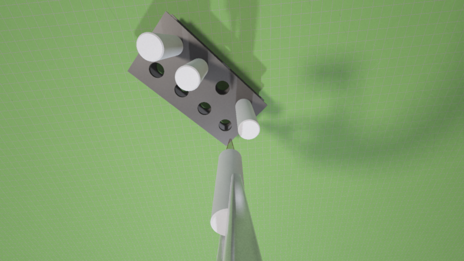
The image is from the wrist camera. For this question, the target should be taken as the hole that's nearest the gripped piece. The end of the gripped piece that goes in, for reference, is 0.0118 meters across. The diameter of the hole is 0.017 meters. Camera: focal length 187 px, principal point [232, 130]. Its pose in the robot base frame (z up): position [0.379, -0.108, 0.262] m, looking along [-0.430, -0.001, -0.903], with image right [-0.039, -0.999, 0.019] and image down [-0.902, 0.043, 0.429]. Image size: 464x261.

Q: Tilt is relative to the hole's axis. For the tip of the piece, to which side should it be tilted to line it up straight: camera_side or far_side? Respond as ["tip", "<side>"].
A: ["tip", "camera_side"]
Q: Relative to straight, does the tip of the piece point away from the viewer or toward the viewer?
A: away
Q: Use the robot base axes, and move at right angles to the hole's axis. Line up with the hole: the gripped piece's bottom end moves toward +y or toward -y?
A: +y
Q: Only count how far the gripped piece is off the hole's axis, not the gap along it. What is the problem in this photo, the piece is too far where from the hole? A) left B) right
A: B
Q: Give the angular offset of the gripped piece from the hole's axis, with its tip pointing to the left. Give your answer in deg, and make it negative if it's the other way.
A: -1
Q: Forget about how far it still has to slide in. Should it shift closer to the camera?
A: No
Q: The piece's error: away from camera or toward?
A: Toward the camera.
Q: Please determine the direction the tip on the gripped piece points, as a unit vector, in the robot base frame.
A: [-0.06, -0.02, -1.00]
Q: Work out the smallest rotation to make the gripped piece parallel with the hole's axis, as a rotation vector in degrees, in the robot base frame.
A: [1, -3, 0]
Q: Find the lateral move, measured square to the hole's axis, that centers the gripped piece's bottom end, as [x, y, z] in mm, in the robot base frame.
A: [-2.9, 6.4, 0.0]
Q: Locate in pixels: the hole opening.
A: [225, 125]
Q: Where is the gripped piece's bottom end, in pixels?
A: [230, 139]
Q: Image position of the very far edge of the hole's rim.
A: [225, 131]
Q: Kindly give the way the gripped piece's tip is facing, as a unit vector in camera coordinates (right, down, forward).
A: [0.00, -0.38, 0.93]
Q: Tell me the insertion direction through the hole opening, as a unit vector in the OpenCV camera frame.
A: [-0.02, -0.43, 0.90]
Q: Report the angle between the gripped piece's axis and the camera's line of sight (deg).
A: 25°
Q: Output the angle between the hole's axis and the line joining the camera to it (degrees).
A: 24°
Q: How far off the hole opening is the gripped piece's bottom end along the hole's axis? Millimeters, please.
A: Unclear at this size: probably 28 to 53 mm. A closer look would settle it.
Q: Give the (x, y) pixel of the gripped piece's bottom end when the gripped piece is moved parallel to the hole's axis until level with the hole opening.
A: [230, 123]
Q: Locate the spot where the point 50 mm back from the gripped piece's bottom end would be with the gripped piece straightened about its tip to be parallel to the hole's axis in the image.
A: [231, 167]
